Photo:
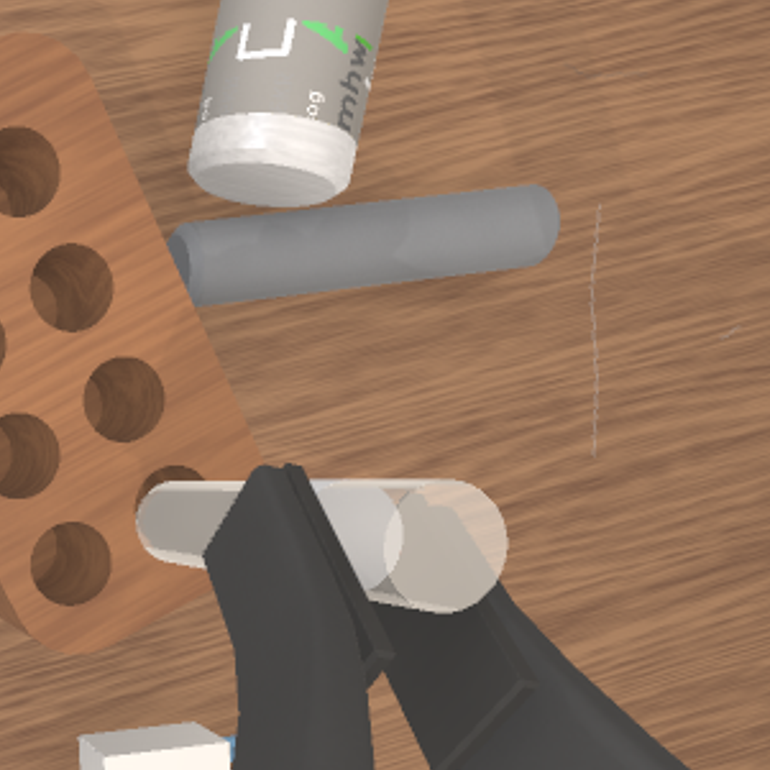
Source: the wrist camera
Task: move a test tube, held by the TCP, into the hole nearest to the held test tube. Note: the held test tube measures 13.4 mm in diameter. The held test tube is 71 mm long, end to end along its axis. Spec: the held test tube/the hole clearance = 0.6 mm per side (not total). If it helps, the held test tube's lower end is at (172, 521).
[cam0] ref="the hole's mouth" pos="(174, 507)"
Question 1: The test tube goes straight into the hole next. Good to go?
No. Shift the test tube 2 mm up in the image and 4 mm away from the camera. Then guide it straight in.
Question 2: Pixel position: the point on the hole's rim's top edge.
(181, 465)
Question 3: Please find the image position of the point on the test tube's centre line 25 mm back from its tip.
(241, 527)
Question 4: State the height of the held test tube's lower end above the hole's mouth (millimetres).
10
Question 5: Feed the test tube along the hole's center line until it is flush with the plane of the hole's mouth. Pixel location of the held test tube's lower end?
(148, 517)
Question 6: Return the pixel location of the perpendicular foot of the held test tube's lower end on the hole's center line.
(200, 510)
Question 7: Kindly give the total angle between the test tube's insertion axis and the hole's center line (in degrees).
2
